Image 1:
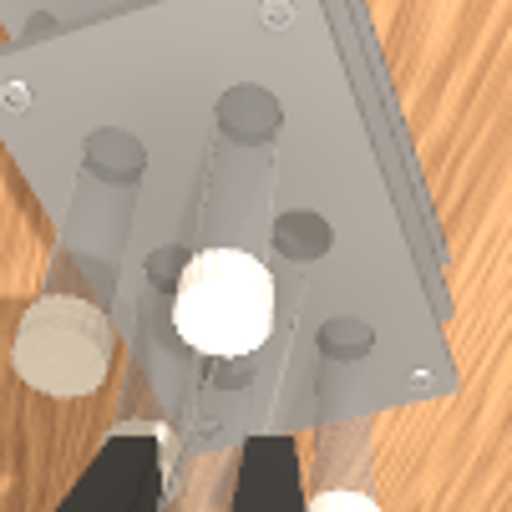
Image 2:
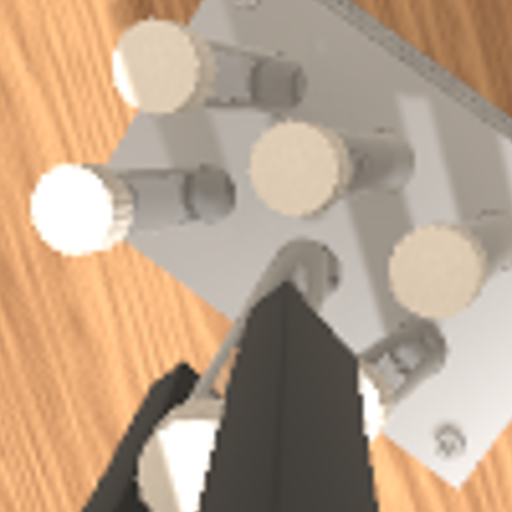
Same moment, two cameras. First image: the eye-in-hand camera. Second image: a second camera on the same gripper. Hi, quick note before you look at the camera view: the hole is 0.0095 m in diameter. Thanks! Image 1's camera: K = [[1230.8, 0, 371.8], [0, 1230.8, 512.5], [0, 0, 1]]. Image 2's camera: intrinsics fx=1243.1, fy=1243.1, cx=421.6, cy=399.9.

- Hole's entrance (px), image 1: [301, 236]
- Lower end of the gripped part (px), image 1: [277, 284]
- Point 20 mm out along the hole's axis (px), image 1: [296, 318]
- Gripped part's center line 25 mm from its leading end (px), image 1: [250, 365]
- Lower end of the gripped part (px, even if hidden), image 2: [303, 266]
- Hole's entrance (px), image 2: [312, 271]
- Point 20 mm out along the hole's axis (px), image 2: [271, 285]
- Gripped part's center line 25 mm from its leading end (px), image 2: [282, 309]
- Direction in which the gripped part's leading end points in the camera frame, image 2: [0.02, -0.33, 0.94]
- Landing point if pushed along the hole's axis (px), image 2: [326, 258]
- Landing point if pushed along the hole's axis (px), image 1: [281, 237]
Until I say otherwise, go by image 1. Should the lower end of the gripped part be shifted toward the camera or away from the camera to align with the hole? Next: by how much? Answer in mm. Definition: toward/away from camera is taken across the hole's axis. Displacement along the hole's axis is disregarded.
0.6 mm toward
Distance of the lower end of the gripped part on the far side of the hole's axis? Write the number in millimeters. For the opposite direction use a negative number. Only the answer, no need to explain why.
0.6
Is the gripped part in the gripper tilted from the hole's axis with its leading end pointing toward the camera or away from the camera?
Away
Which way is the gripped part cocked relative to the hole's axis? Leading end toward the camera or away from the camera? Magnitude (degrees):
12° away
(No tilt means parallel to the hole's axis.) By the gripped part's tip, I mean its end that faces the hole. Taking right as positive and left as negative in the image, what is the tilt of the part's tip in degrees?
6°
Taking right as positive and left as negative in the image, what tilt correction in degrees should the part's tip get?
-6°
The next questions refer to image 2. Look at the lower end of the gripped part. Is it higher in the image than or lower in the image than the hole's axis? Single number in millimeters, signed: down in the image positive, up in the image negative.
-1.2
